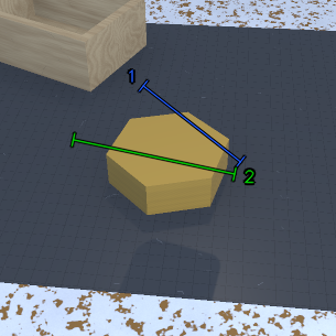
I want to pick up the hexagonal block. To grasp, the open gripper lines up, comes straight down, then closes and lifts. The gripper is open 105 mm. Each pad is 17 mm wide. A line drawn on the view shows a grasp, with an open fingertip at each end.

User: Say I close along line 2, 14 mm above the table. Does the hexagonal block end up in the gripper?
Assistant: Yes
